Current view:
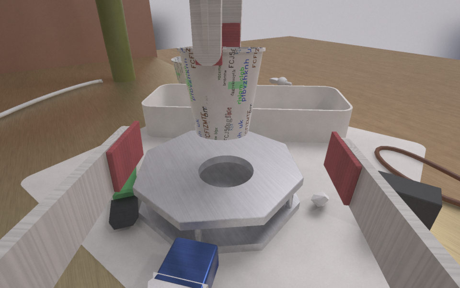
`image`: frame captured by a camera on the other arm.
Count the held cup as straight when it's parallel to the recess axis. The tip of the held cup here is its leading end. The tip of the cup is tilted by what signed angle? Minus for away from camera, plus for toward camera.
+7.7°
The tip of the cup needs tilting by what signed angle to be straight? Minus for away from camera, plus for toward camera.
-7.7°
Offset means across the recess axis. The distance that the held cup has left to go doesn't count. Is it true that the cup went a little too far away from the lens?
Yes
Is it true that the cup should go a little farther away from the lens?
No
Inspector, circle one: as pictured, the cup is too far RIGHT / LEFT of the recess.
Left
